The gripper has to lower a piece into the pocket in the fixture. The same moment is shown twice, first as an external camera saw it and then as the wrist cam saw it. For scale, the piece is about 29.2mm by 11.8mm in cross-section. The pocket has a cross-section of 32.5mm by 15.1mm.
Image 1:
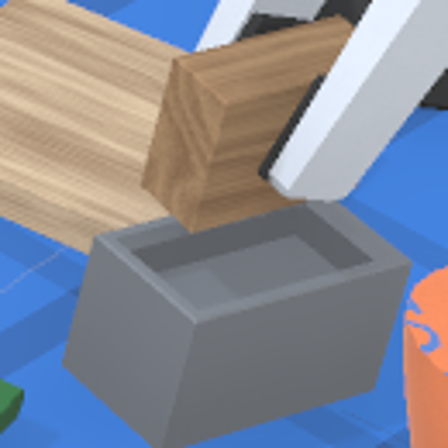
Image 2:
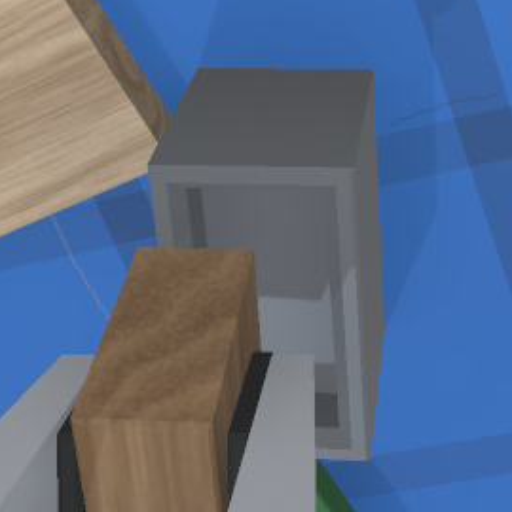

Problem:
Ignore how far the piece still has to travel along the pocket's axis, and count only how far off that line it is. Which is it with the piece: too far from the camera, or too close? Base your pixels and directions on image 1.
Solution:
Too far from the camera, 4 mm.

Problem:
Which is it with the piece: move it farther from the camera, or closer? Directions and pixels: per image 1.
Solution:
Move it closer to the camera, 4 mm.

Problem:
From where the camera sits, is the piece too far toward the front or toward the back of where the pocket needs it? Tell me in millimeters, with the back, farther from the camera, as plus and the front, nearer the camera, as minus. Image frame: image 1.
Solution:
+4 mm

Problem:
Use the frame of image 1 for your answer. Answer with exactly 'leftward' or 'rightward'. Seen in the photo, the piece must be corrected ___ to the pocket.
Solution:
rightward

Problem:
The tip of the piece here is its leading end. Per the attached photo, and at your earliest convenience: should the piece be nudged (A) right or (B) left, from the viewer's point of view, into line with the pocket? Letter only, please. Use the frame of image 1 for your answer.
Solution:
A

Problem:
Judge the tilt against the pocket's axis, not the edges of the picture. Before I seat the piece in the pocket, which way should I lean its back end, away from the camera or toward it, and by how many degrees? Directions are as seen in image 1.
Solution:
Away from the camera, by 2.8 degrees.

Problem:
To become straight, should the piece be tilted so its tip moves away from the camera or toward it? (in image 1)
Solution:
It should be tilted so its tip moves toward the camera.
